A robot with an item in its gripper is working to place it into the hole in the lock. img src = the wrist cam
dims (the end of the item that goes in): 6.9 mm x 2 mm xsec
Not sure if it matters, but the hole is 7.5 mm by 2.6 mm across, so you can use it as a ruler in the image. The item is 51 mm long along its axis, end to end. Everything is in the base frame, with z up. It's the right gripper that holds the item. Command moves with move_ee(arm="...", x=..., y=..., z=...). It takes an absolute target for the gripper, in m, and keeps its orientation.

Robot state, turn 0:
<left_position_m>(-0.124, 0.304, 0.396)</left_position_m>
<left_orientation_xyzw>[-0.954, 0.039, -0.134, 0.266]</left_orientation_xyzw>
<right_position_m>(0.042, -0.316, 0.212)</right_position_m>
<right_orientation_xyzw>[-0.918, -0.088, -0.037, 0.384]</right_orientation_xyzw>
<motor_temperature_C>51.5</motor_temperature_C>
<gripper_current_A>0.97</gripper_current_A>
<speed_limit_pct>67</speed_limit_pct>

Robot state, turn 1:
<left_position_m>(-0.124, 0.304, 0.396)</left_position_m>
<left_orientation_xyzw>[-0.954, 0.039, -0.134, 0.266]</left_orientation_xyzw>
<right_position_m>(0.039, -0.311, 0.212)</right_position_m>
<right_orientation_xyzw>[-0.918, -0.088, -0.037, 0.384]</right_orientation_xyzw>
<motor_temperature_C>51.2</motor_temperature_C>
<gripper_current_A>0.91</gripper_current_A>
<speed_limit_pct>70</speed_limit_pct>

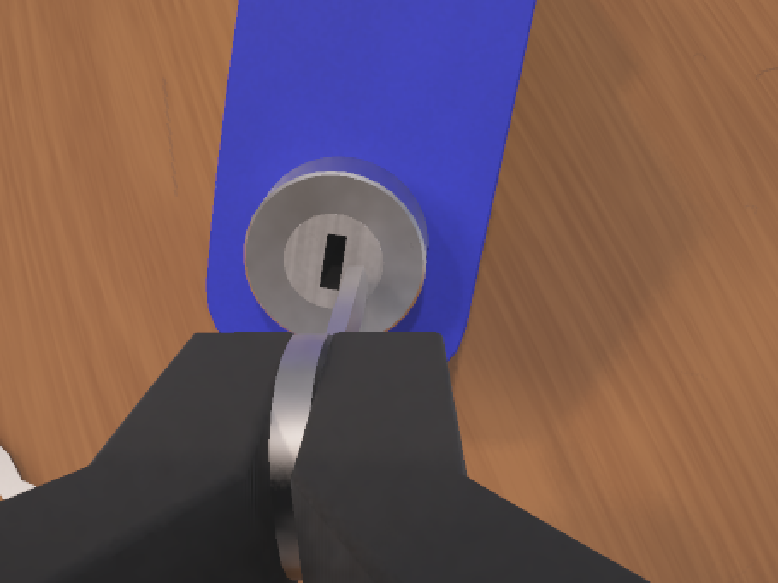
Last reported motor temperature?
51.2 C
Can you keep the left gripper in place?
move_ee(arm="left", x=-0.124, y=0.304, z=0.396)
